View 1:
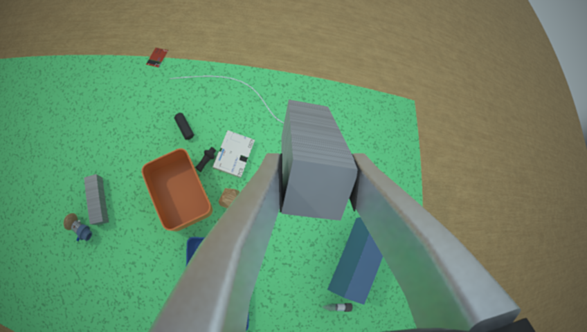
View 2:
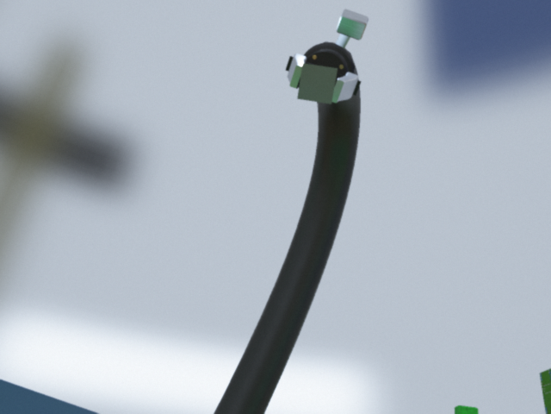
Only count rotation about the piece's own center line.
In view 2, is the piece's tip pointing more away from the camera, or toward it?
toward
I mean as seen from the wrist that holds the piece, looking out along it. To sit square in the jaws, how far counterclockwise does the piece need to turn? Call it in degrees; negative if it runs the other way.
11
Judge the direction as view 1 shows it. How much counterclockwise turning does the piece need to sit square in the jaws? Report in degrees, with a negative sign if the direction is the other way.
11
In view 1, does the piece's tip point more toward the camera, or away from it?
away
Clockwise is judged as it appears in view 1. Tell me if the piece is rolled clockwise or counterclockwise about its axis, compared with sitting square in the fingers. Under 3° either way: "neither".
clockwise
